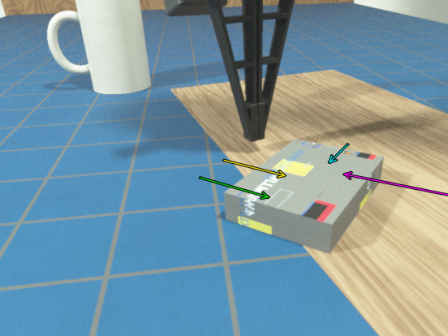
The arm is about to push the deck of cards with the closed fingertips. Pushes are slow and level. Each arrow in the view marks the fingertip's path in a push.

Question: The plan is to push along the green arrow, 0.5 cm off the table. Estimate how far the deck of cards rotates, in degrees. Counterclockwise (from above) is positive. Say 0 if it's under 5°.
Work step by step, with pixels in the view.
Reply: The push goes from [200, 177] to [268, 197].
In the view, it goes mostly right.
The center of mass is at [309, 186]. Projected to the push's height, it's at [308, 192].
The push's line passes below the center of mass.
Pushing right, below the center of mass, turns it counterclockwise.
Answer: 12
